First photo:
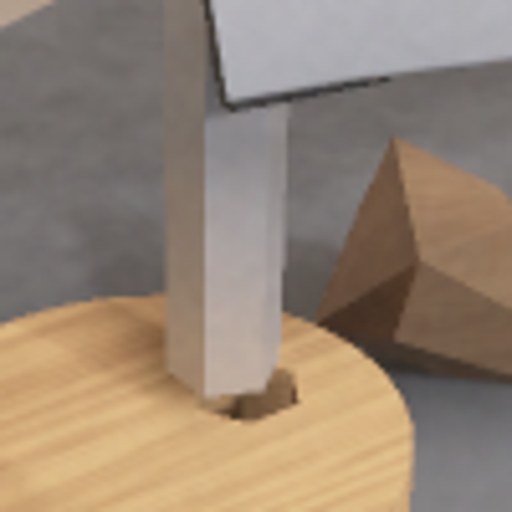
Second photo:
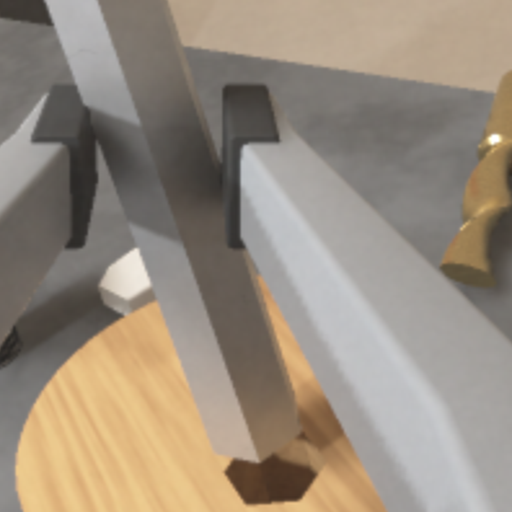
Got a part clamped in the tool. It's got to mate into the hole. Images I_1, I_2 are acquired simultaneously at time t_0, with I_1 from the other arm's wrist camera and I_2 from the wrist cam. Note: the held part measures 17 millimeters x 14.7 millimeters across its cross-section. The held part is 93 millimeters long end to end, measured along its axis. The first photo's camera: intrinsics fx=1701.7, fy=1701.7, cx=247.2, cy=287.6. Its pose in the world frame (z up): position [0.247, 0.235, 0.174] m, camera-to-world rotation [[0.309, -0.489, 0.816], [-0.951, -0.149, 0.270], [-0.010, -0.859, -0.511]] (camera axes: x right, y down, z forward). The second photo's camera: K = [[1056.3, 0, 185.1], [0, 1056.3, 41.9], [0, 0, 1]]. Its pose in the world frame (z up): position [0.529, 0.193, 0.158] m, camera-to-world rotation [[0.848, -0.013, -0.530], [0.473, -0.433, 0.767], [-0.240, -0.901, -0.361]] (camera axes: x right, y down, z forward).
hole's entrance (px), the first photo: (245, 390)
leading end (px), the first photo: (223, 364)
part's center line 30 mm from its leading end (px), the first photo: (225, 187)
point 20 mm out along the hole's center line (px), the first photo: (244, 275)
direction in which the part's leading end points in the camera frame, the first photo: [-0.02, 0.84, 0.55]
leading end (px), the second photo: (255, 424)
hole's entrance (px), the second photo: (274, 466)
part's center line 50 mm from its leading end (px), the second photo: (167, 170)
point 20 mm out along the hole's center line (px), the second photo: (248, 370)
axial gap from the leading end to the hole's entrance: 0.0062 m
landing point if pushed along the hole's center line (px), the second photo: (263, 452)
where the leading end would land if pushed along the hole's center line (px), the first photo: (224, 399)

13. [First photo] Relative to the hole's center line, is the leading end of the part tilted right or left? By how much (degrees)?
left, 2°

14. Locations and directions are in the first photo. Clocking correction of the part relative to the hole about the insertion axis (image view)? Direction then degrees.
CCW 23 deg

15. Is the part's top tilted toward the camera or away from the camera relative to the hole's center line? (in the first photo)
toward

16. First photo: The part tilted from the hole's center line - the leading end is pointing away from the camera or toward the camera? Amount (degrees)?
away, 2°

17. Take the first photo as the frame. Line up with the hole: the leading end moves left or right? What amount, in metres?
right, 0.0032 m

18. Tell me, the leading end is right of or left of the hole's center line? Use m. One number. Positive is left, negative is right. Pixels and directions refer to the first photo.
0.0032

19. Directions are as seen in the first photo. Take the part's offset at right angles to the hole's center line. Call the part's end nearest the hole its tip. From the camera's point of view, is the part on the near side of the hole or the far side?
The near side.

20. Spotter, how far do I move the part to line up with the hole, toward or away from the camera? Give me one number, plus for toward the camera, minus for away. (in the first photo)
-2.3 mm

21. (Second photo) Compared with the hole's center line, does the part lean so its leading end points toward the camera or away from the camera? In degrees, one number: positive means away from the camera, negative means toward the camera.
1

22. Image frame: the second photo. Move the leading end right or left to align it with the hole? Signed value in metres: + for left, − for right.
-0.0012

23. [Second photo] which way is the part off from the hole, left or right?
left

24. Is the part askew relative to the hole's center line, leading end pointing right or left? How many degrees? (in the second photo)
right, 3°

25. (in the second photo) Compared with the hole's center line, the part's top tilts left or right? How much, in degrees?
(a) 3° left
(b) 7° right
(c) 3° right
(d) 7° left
a
